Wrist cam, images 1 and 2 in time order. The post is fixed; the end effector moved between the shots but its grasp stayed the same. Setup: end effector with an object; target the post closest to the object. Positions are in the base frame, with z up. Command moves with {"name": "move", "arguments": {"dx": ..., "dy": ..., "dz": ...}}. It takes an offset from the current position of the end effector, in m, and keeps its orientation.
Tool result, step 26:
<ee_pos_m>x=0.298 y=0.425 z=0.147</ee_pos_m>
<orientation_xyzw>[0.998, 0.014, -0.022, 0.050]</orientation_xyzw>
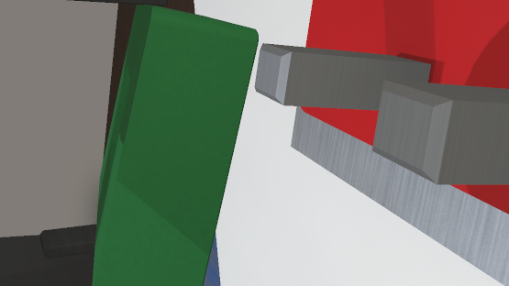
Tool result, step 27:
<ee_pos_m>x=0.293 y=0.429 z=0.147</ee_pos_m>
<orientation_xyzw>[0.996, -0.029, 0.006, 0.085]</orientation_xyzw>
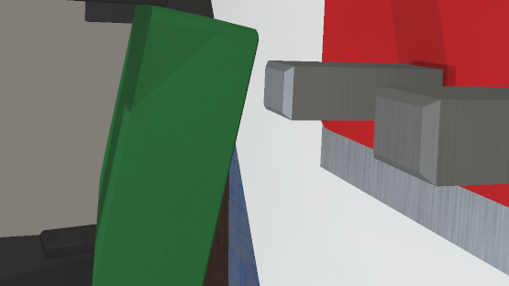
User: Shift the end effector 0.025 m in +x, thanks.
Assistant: {"name": "move", "arguments": {"dx": 0.025, "dy": 0.000, "dz": 0.000}}
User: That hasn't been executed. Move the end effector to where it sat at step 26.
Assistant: {"name": "move", "arguments": {"dx": 0.005, "dy": -0.004, "dz": 0.000}}
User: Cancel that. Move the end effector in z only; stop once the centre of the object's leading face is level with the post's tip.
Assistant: {"name": "move", "arguments": {"dx": 0.000, "dy": 0.000, "dz": -0.041}}
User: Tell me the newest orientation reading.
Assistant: [0.996, -0.029, 0.006, 0.085]
